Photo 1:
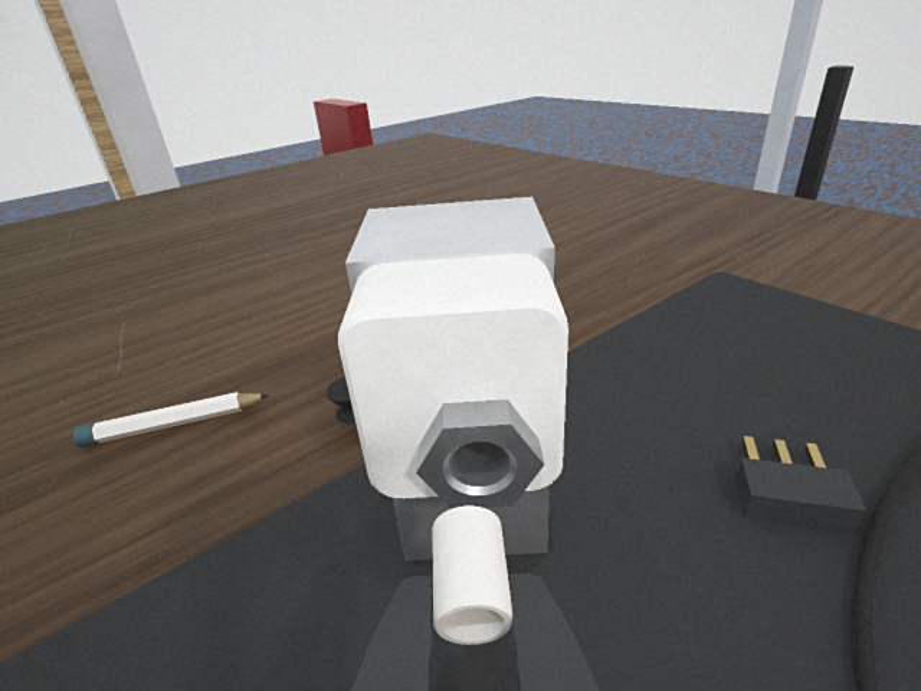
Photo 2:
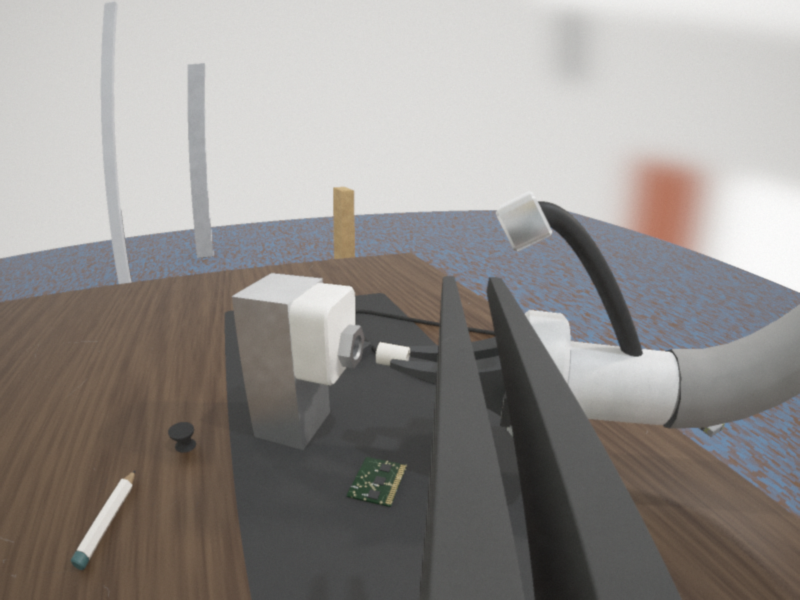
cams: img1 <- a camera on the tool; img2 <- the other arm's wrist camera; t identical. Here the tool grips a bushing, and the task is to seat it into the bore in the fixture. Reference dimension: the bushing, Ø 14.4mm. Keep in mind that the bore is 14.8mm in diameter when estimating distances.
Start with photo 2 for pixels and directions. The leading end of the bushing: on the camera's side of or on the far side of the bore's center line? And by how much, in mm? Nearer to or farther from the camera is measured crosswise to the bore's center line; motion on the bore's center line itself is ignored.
camera's side, 3.1 mm
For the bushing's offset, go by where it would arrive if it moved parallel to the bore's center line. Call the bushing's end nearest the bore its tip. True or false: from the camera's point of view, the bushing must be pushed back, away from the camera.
True
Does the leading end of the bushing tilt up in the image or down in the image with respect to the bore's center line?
up
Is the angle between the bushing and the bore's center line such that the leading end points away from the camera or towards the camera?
towards
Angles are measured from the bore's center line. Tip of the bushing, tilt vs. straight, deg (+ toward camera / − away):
3°
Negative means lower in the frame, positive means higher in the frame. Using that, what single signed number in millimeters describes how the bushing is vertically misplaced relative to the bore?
-1.6 mm
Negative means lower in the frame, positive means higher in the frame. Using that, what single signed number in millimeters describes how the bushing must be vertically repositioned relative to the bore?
+1.6 mm
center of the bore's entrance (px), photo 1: (479, 469)
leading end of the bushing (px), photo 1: (466, 528)
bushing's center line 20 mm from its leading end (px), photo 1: (473, 623)
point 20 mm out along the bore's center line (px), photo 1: (484, 540)
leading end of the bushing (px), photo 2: (378, 352)
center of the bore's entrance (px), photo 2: (357, 347)
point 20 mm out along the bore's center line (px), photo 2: (384, 351)
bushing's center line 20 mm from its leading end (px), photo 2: (407, 358)
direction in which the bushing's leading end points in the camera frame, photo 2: [-0.97, -0.16, 0.19]
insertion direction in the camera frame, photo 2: [-0.96, -0.12, 0.24]
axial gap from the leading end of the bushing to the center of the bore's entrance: 16.9 mm
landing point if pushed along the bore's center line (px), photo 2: (355, 349)
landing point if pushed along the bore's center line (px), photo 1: (465, 469)
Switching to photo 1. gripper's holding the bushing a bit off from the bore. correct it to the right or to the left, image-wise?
to the right
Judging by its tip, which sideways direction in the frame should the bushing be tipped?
Right
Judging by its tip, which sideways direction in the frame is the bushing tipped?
Left
